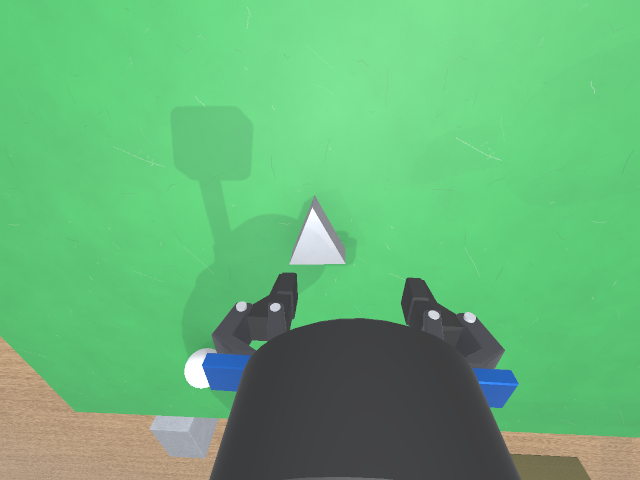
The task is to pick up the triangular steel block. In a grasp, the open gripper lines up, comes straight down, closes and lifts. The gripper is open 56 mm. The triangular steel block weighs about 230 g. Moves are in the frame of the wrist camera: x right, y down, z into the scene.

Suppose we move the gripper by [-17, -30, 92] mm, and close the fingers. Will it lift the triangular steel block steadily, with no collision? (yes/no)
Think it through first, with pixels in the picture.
Open fingertips: [286, 233] and [351, 236]
Their height above the table: 4 mm
Way in: clear.
The fingers overlap it by 19 mm from their tips.
Width at the pads: 39 mm
Once gripped, the pads press on it about 25° from head-on.
Weight: about 230 g
Center of mass: [316, 239], 1 mm horizontally from the middle of where it's gripped
The pads can hold that.
Answer: yes

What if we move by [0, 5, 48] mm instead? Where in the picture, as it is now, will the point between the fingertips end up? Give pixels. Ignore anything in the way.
[342, 283]

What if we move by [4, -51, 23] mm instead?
[351, 199]

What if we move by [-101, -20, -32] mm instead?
[114, 253]

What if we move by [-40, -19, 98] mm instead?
[292, 248]

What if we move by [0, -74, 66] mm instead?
[340, 177]

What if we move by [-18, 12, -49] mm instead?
[314, 346]

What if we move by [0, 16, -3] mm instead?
[350, 320]

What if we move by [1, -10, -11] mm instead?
[355, 271]
